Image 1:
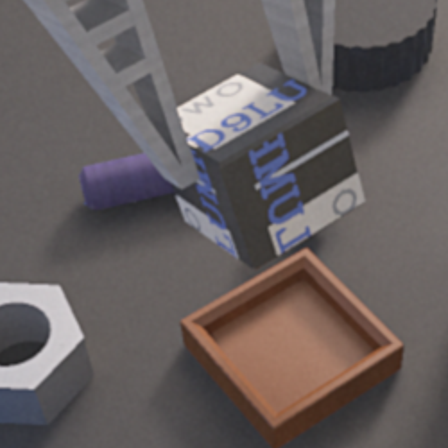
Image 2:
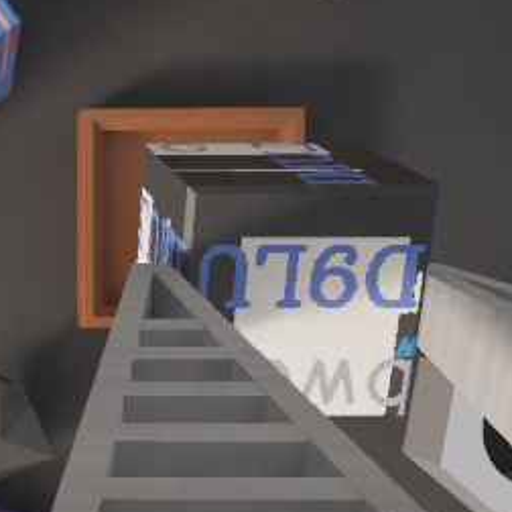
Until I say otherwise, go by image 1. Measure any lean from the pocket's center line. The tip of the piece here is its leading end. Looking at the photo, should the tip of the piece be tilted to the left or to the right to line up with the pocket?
To the left.
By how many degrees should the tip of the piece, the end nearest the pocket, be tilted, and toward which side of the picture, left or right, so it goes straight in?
13° to the left
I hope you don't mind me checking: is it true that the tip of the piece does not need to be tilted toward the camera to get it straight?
Yes
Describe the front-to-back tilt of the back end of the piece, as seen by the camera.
Leaning away from the camera
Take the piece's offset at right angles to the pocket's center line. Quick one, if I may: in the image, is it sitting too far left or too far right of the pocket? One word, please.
left
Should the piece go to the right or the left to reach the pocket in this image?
The right
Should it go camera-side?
Yes.
